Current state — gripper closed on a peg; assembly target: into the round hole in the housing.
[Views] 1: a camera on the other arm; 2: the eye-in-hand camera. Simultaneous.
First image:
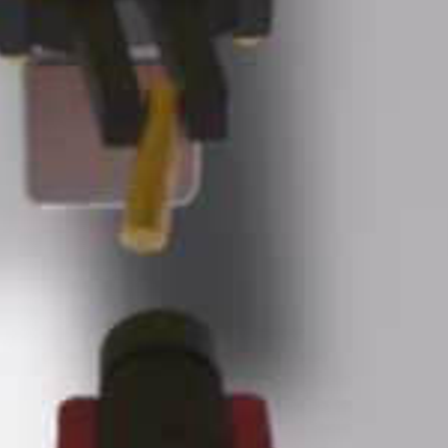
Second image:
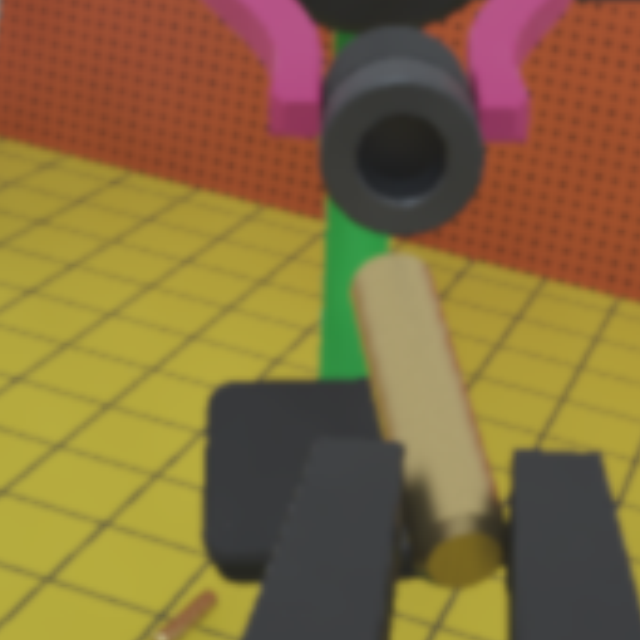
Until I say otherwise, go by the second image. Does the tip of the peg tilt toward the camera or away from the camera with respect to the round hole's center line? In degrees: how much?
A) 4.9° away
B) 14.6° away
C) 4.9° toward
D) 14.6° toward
D

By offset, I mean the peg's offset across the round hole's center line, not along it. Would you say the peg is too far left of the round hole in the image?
Yes

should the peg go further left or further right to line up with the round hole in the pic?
further right

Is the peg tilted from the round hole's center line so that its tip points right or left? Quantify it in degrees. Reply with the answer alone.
Left, 6.5°

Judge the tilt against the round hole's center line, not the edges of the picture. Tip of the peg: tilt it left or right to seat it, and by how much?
Right by 6.5°

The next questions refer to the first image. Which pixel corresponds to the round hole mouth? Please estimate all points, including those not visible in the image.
[158, 356]

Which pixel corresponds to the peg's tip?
[142, 240]

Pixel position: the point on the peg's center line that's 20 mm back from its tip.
[157, 147]

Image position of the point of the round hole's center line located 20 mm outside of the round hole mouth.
[154, 272]

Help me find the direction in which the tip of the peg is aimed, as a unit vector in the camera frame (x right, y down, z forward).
[-0.16, 0.83, -0.53]

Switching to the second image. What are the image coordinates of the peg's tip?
[390, 281]

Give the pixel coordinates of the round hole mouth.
[402, 159]

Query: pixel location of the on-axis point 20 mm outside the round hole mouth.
[409, 230]

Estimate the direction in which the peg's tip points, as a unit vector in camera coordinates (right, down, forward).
[-0.20, -0.50, 0.84]

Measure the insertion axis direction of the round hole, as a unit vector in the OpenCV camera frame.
[-0.07, -0.28, 0.96]

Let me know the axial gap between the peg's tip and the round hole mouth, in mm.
24 mm

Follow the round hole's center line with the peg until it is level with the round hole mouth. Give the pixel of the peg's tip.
[384, 190]

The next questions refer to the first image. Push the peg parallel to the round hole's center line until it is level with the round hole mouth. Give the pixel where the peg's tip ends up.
[146, 337]
